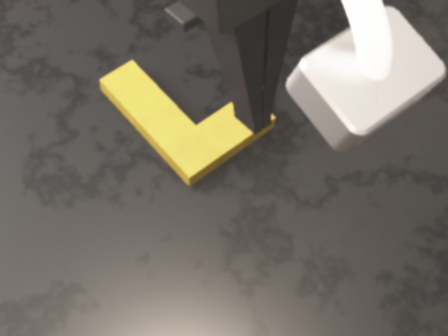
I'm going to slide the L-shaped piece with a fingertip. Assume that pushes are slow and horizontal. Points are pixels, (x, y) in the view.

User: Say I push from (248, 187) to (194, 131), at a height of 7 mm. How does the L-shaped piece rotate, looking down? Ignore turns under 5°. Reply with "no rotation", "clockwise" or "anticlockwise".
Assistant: no rotation
